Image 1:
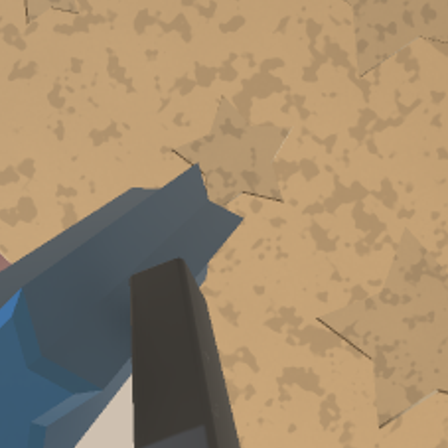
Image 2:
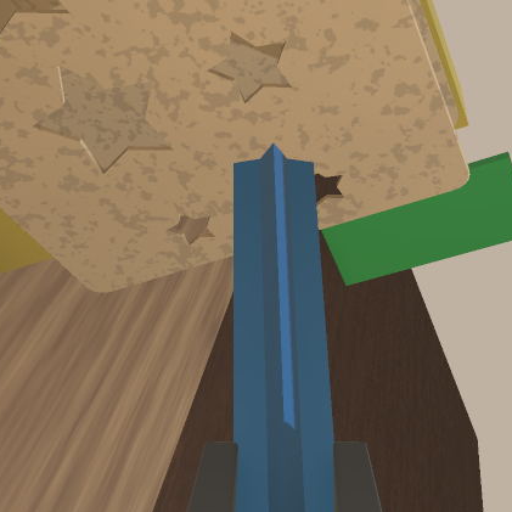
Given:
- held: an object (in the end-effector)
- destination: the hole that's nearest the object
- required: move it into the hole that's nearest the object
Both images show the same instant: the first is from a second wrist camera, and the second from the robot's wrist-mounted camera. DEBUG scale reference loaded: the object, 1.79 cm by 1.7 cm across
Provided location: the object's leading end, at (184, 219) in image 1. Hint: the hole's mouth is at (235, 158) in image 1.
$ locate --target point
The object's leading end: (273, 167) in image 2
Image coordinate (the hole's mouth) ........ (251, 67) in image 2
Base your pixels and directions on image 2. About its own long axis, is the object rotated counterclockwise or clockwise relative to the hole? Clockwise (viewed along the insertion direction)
clockwise

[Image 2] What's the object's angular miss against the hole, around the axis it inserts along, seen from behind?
25.1 degrees clockwise

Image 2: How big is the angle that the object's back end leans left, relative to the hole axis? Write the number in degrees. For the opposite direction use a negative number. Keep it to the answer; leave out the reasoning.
-3.0

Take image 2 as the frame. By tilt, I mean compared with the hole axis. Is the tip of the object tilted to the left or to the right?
The tip is tilted to the left.

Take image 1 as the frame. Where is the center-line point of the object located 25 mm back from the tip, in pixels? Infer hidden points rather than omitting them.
(152, 249)

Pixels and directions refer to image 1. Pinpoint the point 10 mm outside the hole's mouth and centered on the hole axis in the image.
(232, 169)

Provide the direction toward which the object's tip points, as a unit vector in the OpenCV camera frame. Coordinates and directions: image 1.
[0.18, -0.03, 0.98]

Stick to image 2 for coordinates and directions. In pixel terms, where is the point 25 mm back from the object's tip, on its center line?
(276, 257)

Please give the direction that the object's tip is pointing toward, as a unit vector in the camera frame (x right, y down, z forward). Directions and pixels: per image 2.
[-0.08, -0.84, 0.53]

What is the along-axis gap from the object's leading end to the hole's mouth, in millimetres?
37.4

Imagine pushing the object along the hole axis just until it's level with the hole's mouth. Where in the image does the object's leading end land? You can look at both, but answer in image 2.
(276, 68)

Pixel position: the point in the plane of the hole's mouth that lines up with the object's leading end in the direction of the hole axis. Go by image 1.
(204, 171)
